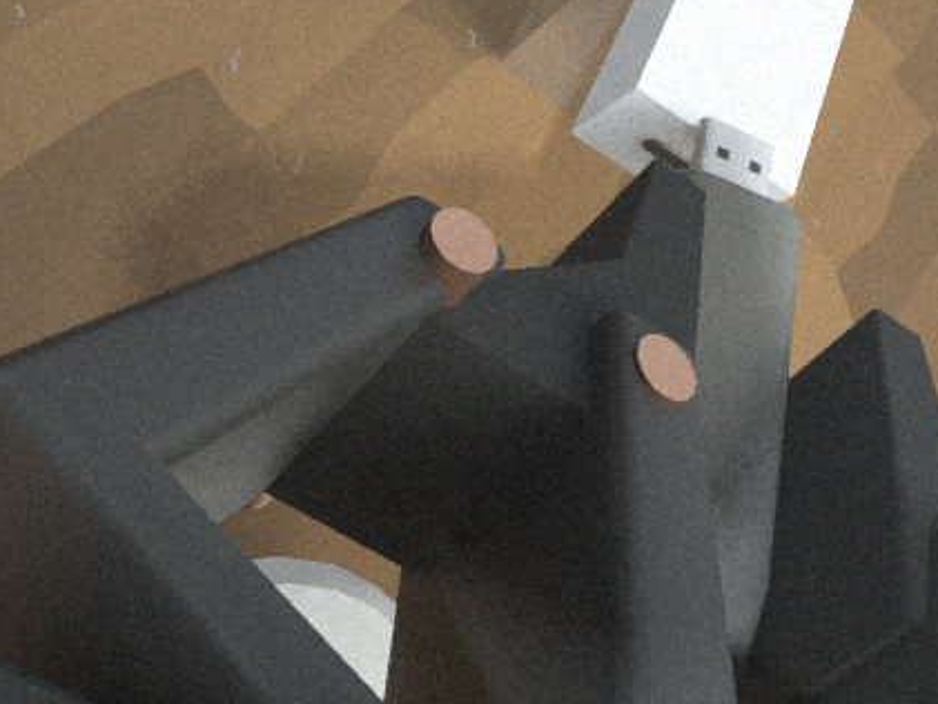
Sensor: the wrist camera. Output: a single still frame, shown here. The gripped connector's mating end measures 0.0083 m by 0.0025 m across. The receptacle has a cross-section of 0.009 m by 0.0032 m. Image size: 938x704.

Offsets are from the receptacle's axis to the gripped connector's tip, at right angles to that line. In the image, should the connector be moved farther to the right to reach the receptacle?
No
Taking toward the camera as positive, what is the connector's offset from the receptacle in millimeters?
10.9 mm
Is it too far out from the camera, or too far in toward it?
Too far in toward the camera, 10.9 mm.
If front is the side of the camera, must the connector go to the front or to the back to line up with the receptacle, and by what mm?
To the back, 10.9 mm.
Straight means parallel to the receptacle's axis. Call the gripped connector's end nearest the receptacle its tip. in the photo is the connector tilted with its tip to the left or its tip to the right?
left
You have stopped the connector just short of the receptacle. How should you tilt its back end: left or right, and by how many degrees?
Left, 11°
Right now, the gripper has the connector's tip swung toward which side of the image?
Left
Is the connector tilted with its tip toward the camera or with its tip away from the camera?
It's tilted 5° with its tip toward the camera.
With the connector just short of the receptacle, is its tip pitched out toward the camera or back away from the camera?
Out toward the camera
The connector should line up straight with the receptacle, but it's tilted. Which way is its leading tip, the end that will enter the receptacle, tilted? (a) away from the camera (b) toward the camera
b
